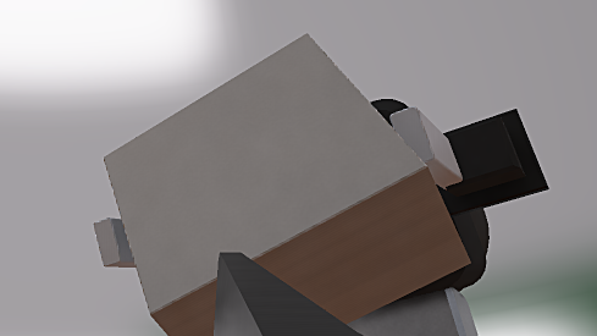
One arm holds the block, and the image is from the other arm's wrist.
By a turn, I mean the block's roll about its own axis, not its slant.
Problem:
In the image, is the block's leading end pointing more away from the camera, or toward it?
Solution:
Toward
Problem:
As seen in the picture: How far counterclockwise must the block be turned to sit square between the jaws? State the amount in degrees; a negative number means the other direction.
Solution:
-17.9
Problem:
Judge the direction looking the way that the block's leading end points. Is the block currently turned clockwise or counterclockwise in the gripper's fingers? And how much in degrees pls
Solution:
Clockwise, 17.9°
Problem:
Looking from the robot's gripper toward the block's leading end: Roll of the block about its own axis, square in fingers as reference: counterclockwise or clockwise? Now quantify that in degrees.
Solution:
Clockwise, 17.9°
